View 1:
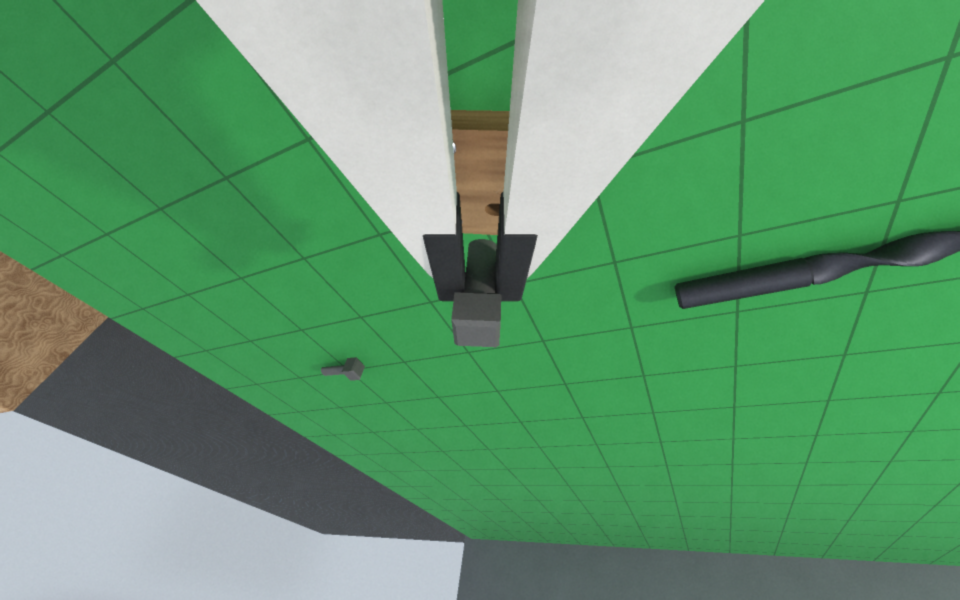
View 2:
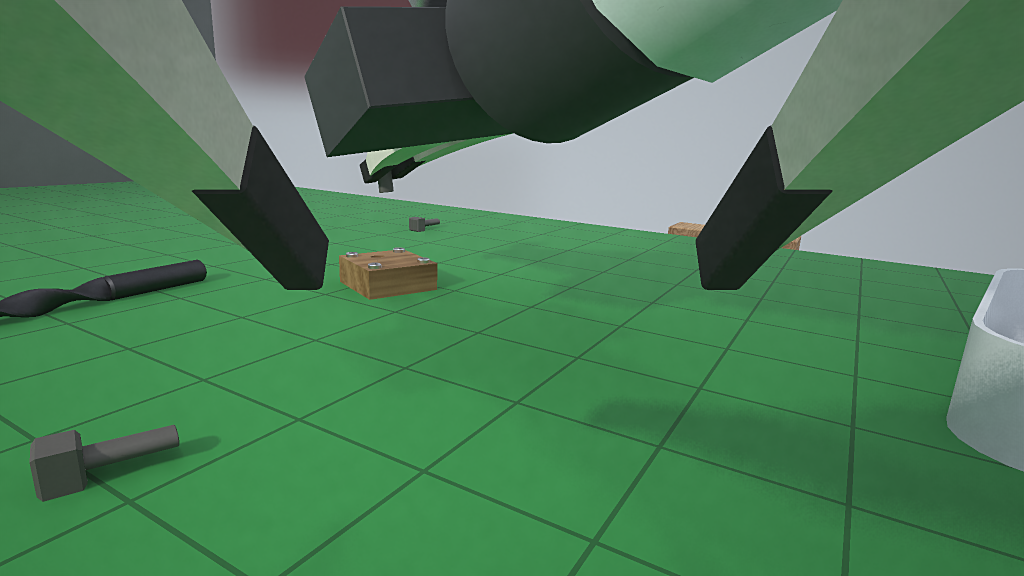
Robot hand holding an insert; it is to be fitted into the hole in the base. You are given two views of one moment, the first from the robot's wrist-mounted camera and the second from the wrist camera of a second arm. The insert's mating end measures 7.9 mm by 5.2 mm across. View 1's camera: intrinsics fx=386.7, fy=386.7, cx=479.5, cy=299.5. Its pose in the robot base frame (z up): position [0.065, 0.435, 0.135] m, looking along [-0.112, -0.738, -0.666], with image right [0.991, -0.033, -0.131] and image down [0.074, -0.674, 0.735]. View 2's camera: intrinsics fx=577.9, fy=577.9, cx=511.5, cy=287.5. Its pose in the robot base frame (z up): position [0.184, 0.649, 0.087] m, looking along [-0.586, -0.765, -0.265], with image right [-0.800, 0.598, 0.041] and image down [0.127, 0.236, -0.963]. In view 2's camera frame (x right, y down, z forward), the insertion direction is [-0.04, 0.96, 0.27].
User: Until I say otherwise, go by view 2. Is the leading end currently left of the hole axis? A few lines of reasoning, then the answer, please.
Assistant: Leading end at (386,192), hole at (377,256)
Gap along the axis ≈ 37.1 mm
Pushed straight in, it lands at (387,261)
Its miss has a component of 10.2 px right
Scale that way ≈ 1.87 px/mm
Offset = 10.2 / 1.87 = 5.5 mm
So: No

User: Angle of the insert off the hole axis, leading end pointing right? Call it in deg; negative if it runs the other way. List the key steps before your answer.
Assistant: Leading end at (386,192)
10 mm back along its center line: (384,172)
If it were straight, that would be at (386,172)
The difference has a component of 2.2 px left
At about 1.97 px/mm, that's 2.2 / 1.97 = 1.1 mm
Its rear end leans asin(1.1 / 10) = 6° that way, so its leading end points right
So: 6

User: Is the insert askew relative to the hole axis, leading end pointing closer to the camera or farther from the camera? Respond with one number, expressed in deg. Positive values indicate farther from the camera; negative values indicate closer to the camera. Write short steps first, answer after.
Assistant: If it were straight, the insert would be seen about 84° from end-on
It's seen about 88° from end-on
Its rear end leans 88 - 84 = 4° farther from the camera, so its leading end points closer to the camera
So: -4

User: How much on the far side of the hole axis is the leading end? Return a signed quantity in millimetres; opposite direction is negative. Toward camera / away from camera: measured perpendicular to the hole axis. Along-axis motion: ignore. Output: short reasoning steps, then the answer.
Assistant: View 2: leading end at (386,192), hole at (377,256)
View 1: leading end at (482,245), hole at (495,209)
Let g be the gap along the axis, d the offset away from view 2's camera, and s the offset to the right in view 2
s ≈ 5.5 mm
In view 2 it looks 33.5 mm out along the axis: 0.98 g + 0.22 d = 33.5
In view 1 it looks 10.0 mm out along the axis: 0.57 g + 0.79 d - 0.22 s = 10.0
Solving: g = 37.0 mm, d = -12.5 mm
So: -12.5
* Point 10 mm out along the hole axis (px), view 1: (492,226)
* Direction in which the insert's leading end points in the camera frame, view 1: [0.06, -0.81, 0.59]
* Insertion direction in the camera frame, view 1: [0.13, -0.73, 0.67]
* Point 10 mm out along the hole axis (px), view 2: (377,238)
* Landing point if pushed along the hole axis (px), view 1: (496,175)

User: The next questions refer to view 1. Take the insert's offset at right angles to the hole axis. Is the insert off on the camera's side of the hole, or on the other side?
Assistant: the camera's side

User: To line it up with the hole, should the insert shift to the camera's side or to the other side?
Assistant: the other side
